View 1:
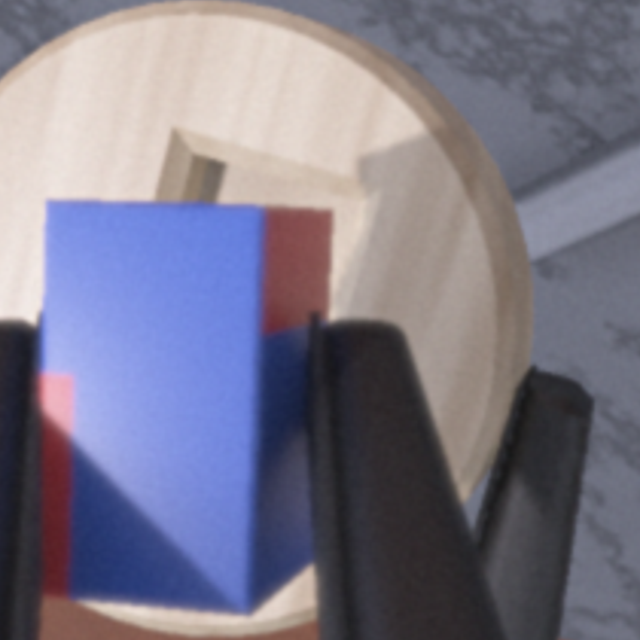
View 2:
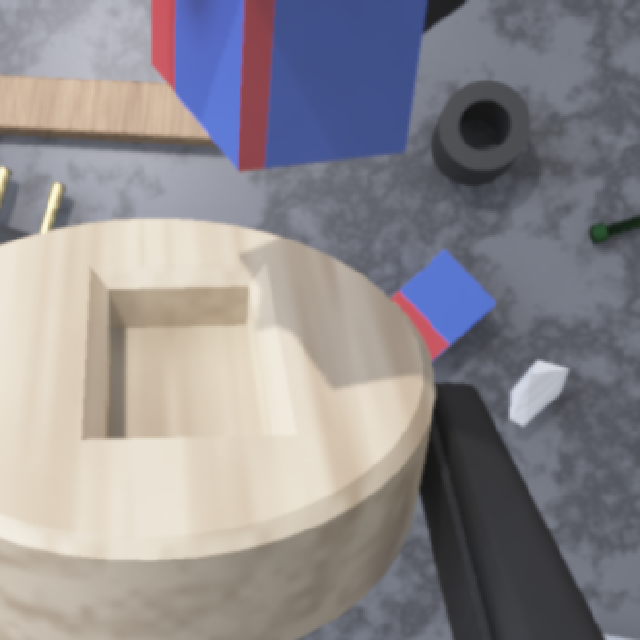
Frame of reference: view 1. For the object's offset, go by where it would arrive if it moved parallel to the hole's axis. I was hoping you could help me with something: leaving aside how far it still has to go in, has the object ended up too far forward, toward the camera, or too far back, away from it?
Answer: forward

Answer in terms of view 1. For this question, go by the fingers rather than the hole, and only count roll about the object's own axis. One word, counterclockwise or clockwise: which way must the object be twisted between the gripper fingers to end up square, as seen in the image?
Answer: counterclockwise

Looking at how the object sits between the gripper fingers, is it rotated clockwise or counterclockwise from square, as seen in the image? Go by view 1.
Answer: Clockwise

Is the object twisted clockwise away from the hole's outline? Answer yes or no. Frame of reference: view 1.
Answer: No

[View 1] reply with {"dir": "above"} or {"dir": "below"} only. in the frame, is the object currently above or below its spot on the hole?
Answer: {"dir": "below"}

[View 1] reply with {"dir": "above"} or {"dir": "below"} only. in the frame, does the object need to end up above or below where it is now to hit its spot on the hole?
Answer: {"dir": "above"}

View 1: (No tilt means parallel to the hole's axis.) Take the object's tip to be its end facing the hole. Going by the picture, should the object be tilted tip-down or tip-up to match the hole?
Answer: tip-up

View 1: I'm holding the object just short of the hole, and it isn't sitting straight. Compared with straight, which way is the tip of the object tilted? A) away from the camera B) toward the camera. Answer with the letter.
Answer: A

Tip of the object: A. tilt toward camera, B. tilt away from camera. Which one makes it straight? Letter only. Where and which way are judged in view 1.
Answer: A

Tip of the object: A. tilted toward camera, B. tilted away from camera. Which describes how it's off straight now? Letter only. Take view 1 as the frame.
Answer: B
